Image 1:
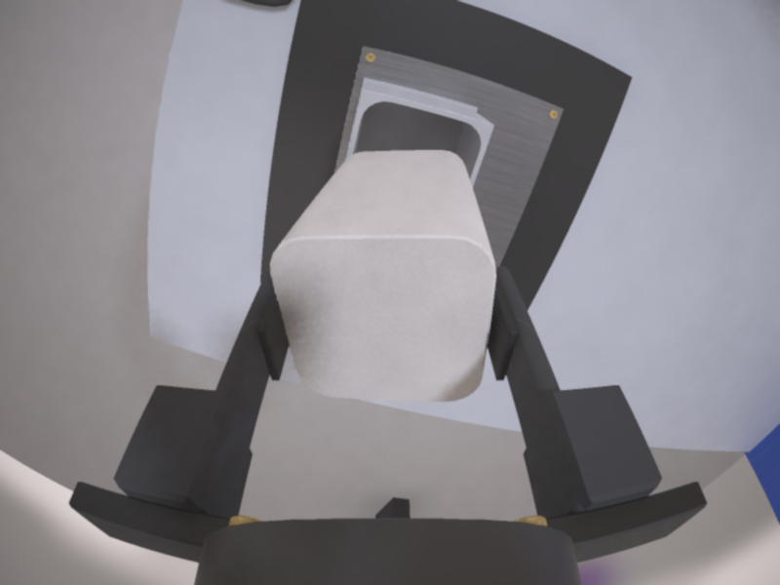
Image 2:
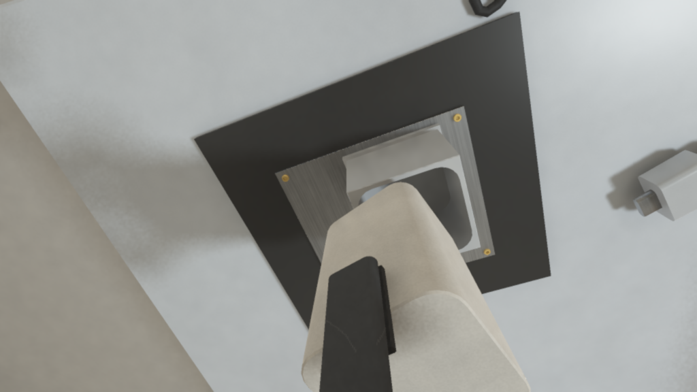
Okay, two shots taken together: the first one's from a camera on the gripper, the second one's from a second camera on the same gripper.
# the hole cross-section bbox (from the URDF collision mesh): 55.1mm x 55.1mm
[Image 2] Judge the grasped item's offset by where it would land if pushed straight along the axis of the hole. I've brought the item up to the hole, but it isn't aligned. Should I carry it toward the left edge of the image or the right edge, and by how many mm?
The right edge, 16.2 mm
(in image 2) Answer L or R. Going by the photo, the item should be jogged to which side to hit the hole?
R
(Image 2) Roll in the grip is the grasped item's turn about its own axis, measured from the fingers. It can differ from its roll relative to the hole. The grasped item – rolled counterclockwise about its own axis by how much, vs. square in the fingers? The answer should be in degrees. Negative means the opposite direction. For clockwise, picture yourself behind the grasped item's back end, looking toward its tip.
+3
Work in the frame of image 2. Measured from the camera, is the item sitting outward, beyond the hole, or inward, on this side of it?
Outward
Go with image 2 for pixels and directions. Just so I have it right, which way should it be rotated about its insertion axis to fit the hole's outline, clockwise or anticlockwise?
Clockwise
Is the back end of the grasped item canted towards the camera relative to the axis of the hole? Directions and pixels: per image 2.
yes
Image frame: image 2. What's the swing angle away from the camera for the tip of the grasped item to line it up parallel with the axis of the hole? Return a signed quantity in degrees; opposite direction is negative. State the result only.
-6
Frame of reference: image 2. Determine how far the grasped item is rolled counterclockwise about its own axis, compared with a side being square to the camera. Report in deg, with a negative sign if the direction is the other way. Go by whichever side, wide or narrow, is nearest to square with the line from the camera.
+26
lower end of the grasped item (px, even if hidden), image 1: (404, 209)
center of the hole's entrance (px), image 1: (411, 168)
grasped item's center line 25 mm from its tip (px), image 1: (400, 232)
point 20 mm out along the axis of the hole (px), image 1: (414, 182)
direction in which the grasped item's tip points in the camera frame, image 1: [0.10, -0.55, 0.83]
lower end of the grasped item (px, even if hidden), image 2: (390, 241)
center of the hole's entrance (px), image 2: (416, 221)
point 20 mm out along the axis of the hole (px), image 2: (424, 242)
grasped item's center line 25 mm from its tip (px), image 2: (395, 268)
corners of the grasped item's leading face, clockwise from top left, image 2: (321, 232), (405, 175), (460, 251), (378, 298)
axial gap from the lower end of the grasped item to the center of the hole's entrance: 11.0 mm
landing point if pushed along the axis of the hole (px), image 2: (388, 230)
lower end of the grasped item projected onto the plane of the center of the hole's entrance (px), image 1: (403, 200)
